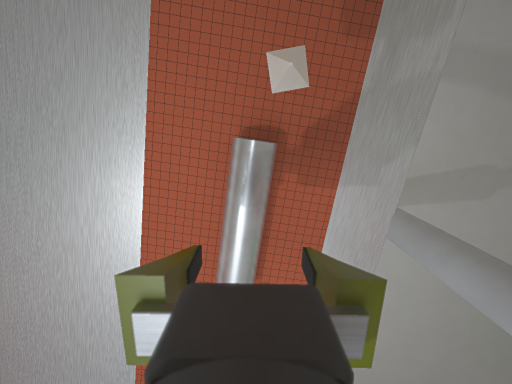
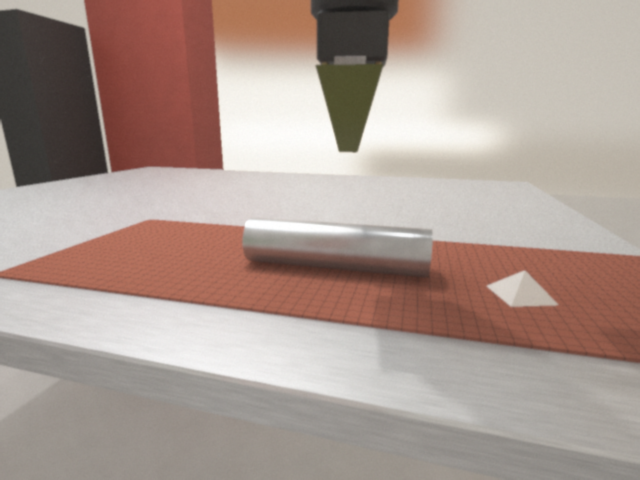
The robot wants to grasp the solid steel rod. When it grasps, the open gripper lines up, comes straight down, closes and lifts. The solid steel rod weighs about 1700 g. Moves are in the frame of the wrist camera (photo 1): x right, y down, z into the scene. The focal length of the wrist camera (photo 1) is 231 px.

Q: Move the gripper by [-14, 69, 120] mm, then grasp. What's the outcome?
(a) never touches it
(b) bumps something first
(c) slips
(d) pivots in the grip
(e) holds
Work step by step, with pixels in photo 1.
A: Open fingertips: [214, 286] and [269, 287]
Their height above the table: 6 mm
Way in: clear.
The fingers overlap it by 36 mm from their tips.
Width at the pads: 41 mm
Once gripped, the pads press on it head-on.
Weight: about 1700 g
Center of mass: [243, 222], 82 mm horizontally from the middle of where it's gripped
That's more twist than the pads can resist.
Answer: d
